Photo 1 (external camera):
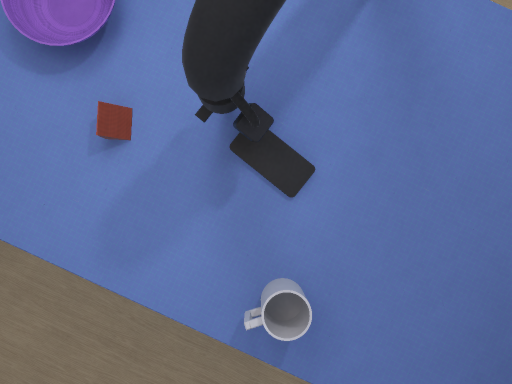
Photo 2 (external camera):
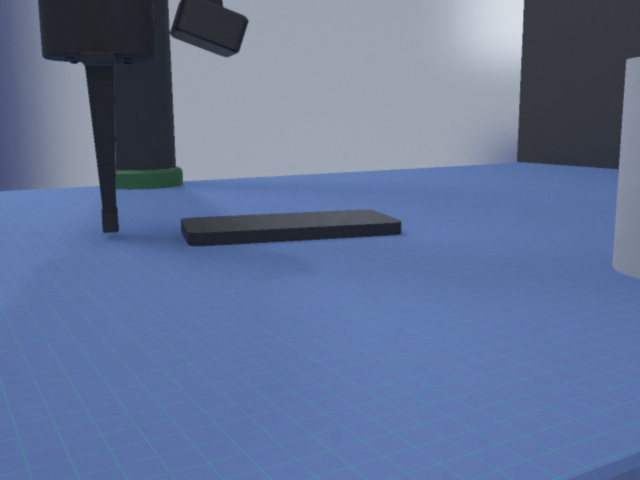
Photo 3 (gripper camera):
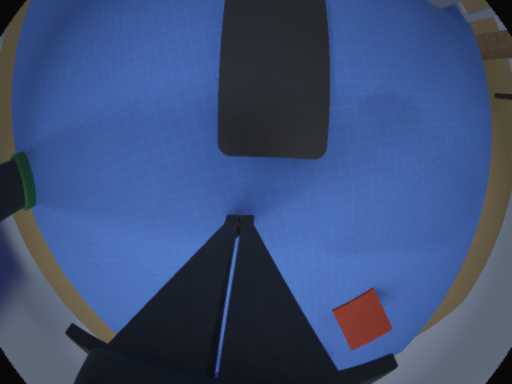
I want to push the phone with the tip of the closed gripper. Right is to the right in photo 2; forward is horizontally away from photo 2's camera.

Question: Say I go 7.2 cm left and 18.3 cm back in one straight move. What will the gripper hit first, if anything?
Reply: The wedge
